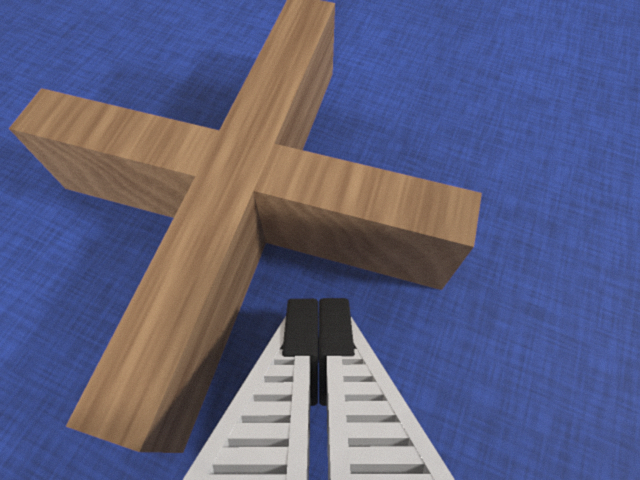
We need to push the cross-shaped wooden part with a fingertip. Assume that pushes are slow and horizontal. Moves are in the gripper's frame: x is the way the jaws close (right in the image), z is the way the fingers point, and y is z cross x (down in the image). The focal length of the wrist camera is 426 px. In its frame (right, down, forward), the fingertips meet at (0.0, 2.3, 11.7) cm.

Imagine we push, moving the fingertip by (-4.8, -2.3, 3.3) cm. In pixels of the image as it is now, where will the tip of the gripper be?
(166, 198)

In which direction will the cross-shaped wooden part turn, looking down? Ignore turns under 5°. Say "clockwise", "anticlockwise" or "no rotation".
clockwise
